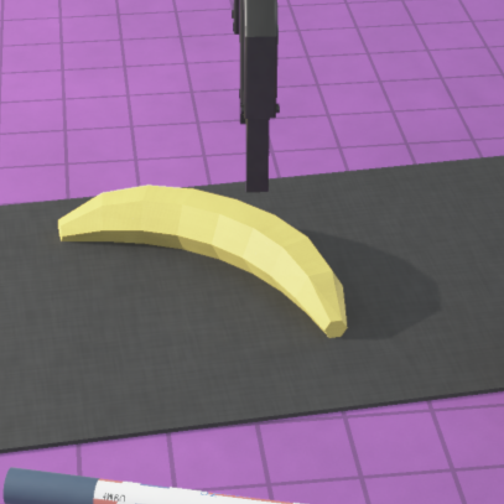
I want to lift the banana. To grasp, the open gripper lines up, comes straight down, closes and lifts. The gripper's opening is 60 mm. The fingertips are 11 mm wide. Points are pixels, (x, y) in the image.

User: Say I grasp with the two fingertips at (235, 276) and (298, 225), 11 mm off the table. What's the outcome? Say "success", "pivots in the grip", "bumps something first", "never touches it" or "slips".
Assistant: success
